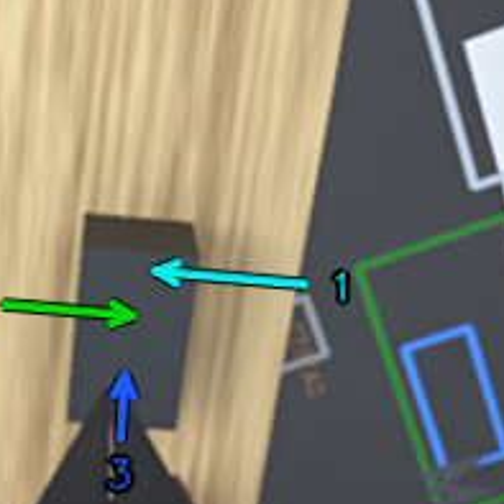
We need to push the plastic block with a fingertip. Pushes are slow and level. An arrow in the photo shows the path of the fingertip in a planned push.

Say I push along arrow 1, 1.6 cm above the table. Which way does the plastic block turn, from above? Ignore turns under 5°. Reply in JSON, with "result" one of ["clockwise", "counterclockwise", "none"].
{"result": "counterclockwise"}
